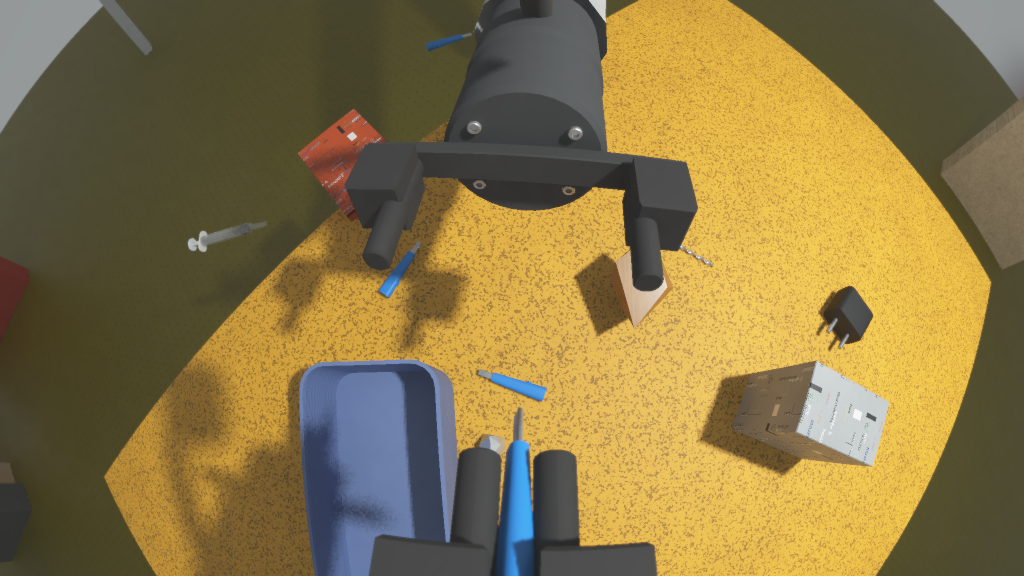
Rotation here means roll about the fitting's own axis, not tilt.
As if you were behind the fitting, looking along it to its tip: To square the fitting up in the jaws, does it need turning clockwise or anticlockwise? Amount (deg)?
Anticlockwise, 16.0°
